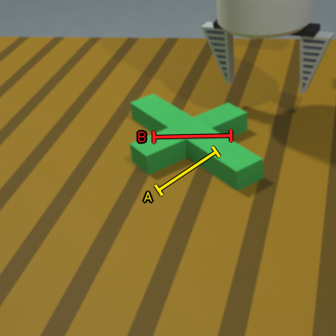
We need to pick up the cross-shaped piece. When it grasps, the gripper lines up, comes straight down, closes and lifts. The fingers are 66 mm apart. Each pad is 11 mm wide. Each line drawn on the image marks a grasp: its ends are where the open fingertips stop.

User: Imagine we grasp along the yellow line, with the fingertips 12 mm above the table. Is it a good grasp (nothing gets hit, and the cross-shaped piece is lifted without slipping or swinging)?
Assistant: No.
